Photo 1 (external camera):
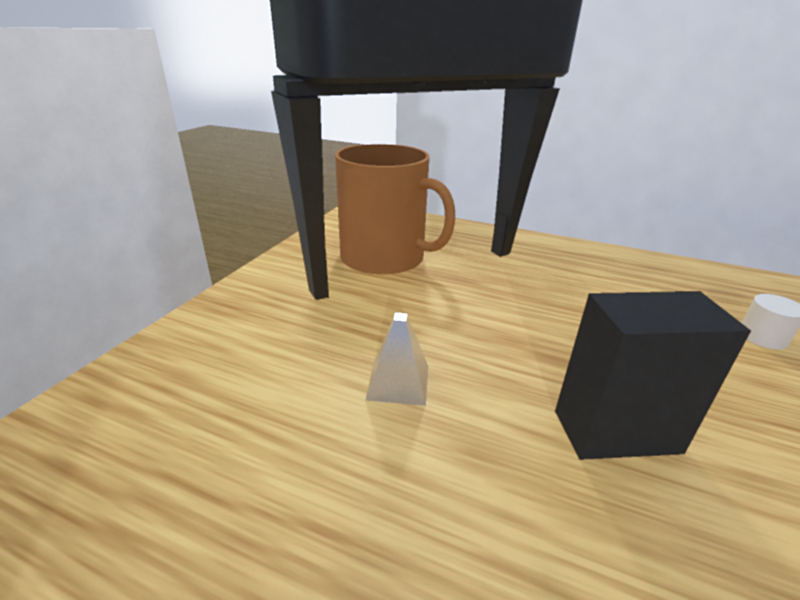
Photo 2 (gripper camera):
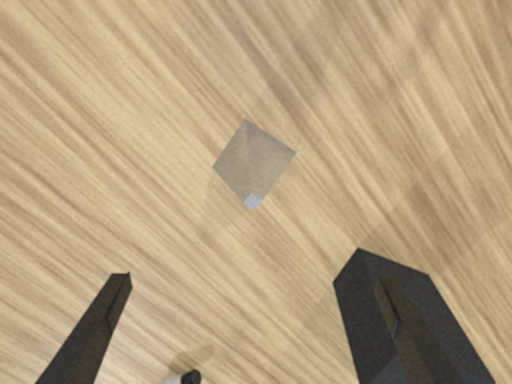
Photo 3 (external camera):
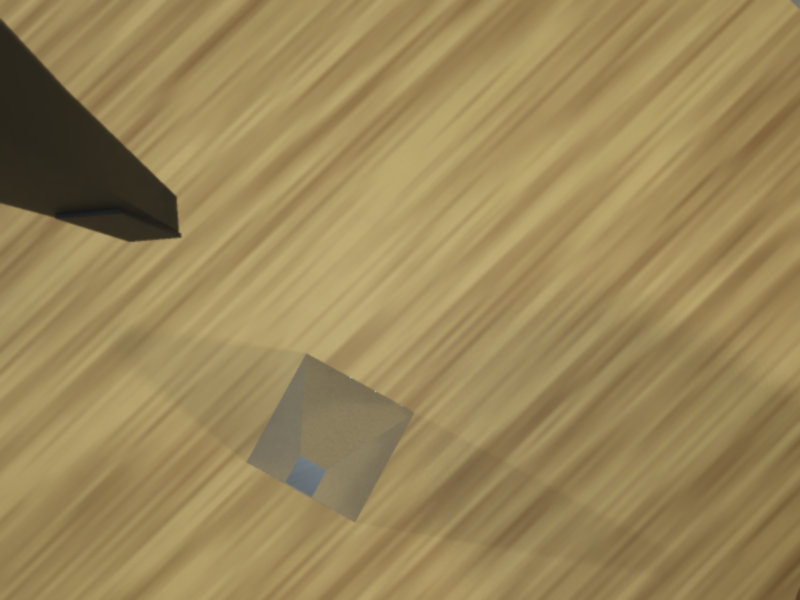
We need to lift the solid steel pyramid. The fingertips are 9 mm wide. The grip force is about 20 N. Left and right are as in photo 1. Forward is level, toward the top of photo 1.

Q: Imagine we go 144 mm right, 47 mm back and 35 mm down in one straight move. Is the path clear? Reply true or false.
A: false
